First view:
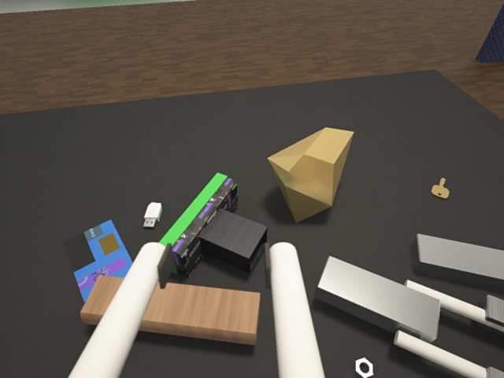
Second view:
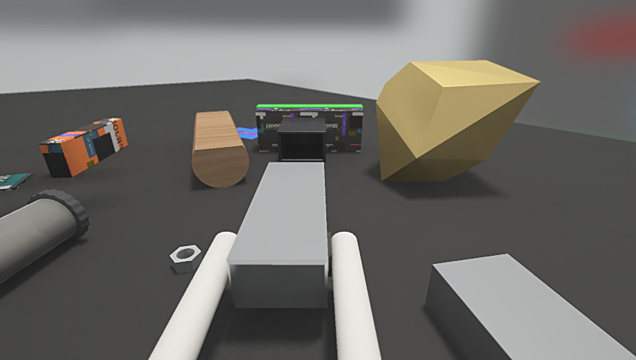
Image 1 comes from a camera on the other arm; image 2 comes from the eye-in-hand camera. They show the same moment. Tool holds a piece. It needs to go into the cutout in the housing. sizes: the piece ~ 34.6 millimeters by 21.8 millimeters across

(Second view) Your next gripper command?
It's lined up and straight, so guide it straight in.
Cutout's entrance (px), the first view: [258, 249]
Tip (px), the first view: [321, 276]
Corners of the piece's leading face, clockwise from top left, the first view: [328, 257], [324, 267], [314, 295], [317, 285]
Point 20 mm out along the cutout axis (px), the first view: [277, 257]
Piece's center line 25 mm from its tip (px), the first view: [347, 287]
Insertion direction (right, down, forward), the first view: [-0.89, -0.32, 0.32]
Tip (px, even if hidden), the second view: [297, 177]
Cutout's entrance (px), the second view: [301, 147]
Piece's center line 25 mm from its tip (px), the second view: [294, 194]
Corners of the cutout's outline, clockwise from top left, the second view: [280, 134], [322, 134], [322, 159], [281, 159]
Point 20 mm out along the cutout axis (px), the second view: [300, 155]
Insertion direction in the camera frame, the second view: [0.00, -0.40, 0.92]
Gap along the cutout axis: 65 mm
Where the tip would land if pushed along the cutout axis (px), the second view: [301, 147]
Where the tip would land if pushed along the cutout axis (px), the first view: [258, 249]

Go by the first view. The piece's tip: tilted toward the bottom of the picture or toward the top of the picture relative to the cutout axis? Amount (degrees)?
0°
